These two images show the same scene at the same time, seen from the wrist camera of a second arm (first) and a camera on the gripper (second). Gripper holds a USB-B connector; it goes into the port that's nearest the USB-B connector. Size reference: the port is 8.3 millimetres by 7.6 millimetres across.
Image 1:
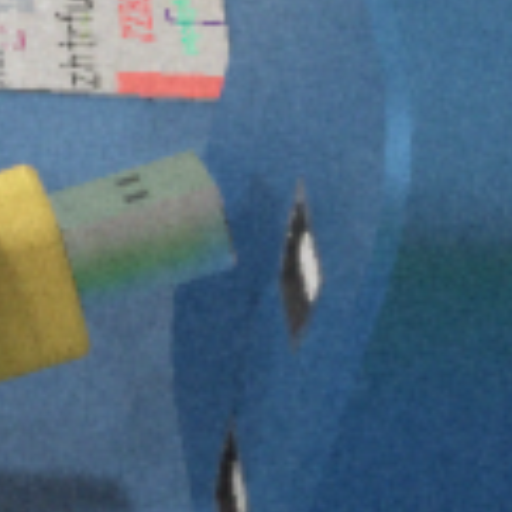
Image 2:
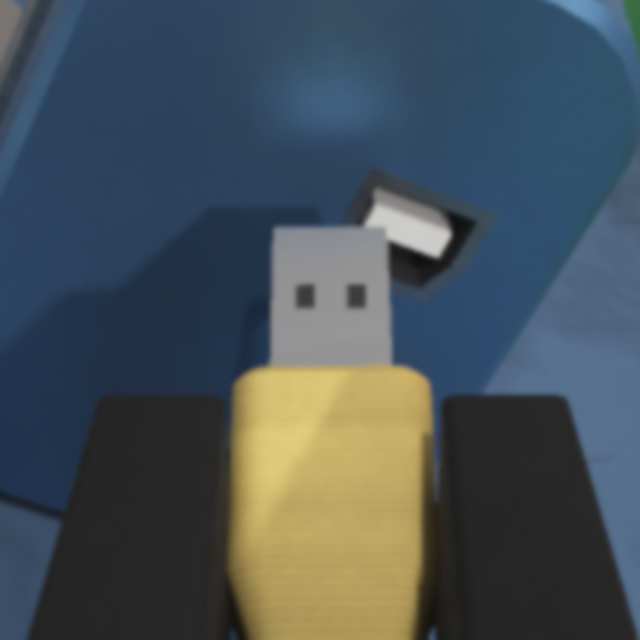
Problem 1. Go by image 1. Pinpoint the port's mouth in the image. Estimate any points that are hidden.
(298, 274)
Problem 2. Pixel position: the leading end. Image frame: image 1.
(218, 209)
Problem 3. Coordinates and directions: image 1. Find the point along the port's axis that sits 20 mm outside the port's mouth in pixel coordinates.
(24, 269)
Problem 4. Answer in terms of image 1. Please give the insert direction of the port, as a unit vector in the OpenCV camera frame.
[1.00, 0.02, -0.01]
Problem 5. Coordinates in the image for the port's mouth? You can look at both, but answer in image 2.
(407, 239)
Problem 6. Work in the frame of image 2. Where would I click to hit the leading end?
(330, 252)
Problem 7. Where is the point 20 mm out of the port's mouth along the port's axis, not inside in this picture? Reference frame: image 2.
(419, 437)
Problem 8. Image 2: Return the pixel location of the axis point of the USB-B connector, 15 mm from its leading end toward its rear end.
(331, 452)
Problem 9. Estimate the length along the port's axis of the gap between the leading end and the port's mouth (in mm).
5.0 mm
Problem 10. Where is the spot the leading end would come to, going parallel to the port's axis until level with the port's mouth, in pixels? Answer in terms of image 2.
(330, 209)
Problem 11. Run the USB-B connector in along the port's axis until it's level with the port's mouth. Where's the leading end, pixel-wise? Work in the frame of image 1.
(284, 210)
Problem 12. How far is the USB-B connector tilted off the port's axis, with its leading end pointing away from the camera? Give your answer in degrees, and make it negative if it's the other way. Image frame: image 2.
-19
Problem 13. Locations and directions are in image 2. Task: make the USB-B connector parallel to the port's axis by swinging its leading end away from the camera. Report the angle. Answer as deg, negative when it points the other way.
19
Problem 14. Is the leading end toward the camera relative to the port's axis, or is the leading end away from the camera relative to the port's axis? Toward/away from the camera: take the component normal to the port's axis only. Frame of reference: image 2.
toward
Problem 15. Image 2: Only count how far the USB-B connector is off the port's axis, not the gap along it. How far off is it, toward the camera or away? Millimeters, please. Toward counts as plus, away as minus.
+3.0 mm
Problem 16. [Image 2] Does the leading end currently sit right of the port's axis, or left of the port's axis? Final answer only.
left
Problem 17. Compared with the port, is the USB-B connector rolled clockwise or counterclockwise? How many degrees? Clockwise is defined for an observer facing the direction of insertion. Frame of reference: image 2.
counterclockwise, 24 degrees
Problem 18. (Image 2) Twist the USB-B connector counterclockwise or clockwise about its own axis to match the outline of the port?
clockwise
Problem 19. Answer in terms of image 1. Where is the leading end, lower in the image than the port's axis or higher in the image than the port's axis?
higher
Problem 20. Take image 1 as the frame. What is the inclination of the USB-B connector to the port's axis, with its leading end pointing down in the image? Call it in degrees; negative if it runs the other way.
-18
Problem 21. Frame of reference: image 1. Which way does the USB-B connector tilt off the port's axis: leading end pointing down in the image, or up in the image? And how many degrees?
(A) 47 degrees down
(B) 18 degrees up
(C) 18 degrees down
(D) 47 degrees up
B
